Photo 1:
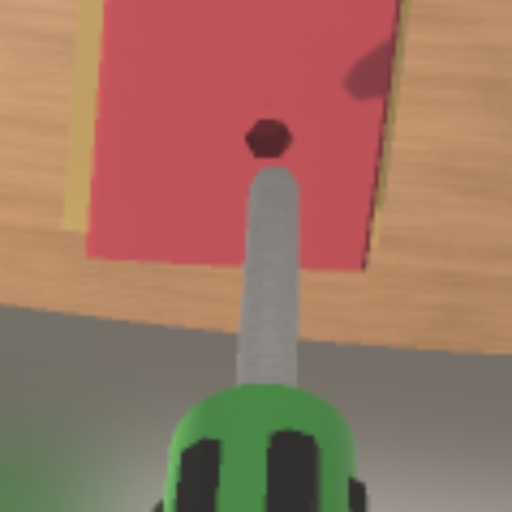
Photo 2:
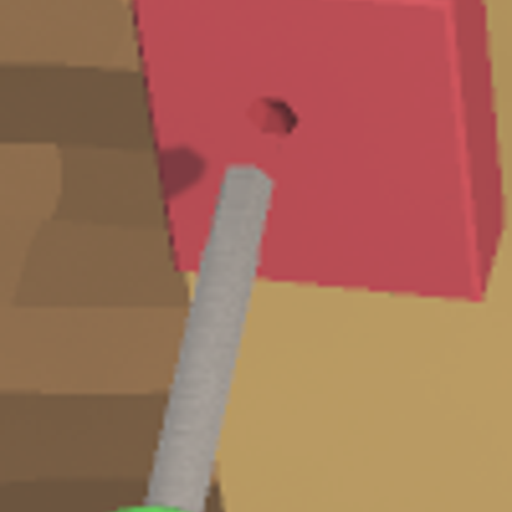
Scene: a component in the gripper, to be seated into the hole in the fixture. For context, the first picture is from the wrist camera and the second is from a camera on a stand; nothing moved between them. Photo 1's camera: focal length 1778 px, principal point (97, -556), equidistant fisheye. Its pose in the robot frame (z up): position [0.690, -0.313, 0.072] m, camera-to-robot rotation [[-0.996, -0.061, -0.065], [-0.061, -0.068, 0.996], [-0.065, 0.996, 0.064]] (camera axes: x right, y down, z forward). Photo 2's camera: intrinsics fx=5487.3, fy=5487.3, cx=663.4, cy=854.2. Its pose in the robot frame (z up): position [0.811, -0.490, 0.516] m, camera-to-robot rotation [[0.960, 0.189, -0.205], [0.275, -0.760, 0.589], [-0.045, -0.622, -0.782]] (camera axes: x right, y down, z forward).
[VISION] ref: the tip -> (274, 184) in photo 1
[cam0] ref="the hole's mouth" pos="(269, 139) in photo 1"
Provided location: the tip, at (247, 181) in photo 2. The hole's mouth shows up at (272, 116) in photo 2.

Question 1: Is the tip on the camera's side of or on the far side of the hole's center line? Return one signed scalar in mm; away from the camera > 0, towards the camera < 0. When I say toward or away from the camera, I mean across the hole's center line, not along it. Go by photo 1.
+0.7

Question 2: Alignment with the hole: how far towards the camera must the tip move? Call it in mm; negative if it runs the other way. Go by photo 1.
+0.7

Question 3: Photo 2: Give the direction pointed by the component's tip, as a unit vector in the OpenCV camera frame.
[0.11, -0.78, 0.62]

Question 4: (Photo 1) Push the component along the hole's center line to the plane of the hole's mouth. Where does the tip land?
(269, 144)

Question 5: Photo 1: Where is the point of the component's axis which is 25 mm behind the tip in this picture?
(269, 309)

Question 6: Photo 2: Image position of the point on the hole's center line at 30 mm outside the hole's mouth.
(197, 345)

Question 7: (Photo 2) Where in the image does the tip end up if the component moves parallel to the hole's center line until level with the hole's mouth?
(270, 111)

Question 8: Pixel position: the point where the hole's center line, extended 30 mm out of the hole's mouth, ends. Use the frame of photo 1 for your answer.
(287, 278)

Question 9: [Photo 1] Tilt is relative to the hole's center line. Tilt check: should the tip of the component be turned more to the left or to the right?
left

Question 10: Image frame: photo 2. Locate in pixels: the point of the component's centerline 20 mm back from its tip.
(212, 335)

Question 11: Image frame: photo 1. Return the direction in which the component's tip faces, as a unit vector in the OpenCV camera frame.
[0.11, -0.06, 0.99]
